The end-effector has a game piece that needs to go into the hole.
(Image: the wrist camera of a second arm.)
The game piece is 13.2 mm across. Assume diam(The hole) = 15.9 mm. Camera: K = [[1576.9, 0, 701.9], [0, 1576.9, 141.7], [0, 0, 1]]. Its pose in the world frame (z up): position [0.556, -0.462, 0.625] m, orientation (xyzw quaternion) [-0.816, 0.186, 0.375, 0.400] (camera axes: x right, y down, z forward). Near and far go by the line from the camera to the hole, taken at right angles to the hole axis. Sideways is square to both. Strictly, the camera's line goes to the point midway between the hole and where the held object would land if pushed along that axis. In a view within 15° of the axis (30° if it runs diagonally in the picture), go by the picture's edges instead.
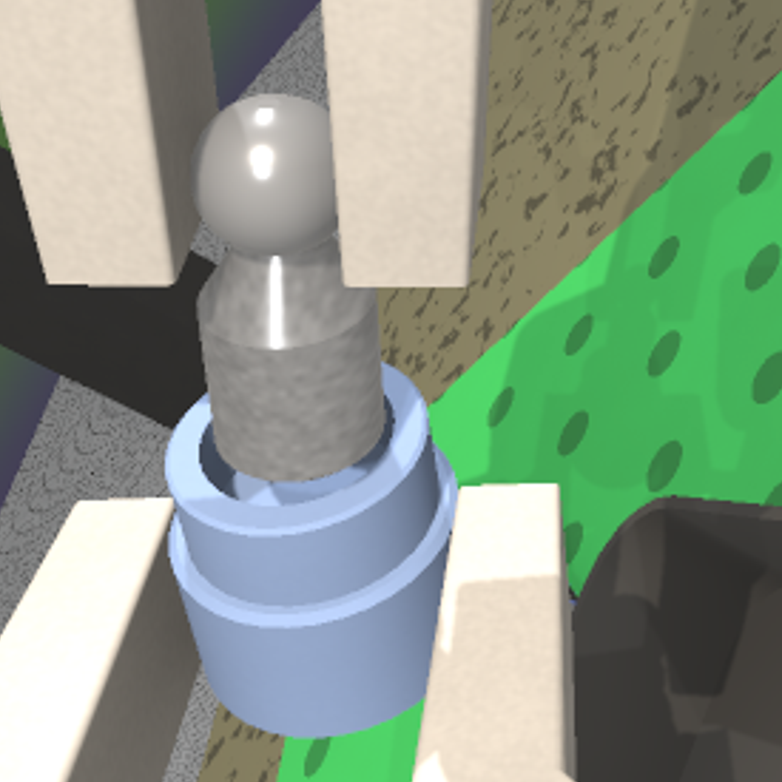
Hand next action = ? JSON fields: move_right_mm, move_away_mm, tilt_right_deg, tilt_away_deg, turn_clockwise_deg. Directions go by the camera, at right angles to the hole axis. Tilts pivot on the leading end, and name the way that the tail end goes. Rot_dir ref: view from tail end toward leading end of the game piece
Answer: {"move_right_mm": -0.3, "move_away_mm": 2.9, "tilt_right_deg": -5, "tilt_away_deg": -2, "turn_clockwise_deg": 0}
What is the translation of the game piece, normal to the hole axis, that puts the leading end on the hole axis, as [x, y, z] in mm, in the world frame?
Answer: [-1.0, 2.6, 0.9]
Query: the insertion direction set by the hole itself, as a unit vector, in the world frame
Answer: [-0.74, -0.07, -0.67]
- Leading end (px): [301, 430]
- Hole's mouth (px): [297, 434]
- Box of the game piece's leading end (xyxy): [222, 382, 378, 482]
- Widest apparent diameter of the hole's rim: 200 px
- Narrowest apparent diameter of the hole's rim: 129 px
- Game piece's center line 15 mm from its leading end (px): [285, 275]
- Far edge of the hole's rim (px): [283, 373]
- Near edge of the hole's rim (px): [312, 500]
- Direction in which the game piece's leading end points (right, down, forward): [-0.05, 0.87, 0.49]
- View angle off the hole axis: 48 deg
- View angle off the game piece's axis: 51 deg
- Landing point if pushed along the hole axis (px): [307, 456]
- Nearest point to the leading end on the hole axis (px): [291, 408]
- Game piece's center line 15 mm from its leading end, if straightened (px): [268, 284]
